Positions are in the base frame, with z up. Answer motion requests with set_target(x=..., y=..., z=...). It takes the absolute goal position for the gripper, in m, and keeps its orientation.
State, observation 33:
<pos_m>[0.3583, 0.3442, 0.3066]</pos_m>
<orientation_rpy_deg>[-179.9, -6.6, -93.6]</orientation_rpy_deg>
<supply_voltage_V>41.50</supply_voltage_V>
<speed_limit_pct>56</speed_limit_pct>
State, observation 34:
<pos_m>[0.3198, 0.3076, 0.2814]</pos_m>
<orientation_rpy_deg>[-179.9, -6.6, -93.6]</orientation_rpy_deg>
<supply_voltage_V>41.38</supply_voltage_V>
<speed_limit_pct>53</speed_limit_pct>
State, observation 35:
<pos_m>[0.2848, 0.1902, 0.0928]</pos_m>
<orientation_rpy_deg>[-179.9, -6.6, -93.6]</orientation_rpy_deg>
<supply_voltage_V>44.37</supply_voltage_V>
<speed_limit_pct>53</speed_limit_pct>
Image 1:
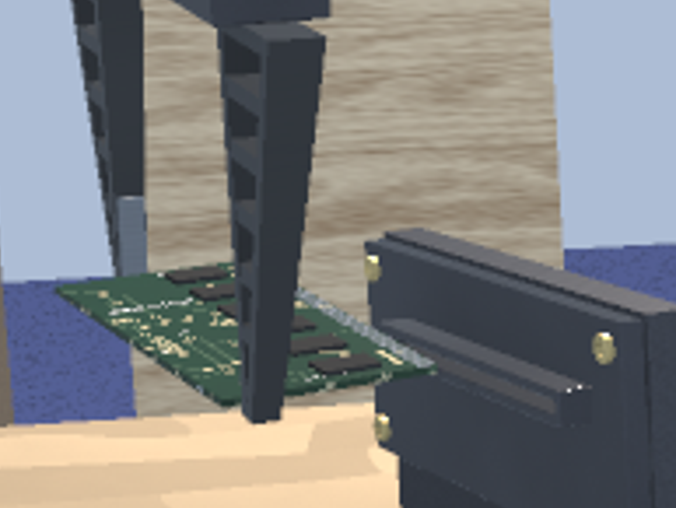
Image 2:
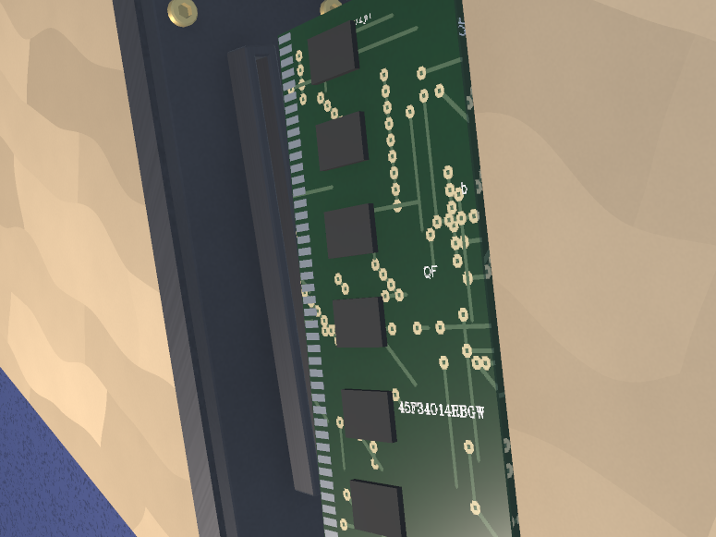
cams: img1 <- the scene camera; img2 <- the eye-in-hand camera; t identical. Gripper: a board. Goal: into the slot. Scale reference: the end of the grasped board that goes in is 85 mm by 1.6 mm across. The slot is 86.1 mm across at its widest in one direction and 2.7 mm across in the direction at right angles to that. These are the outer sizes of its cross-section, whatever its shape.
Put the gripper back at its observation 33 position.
set_target(x=0.3583, y=0.3442, z=0.3066)
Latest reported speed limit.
53%
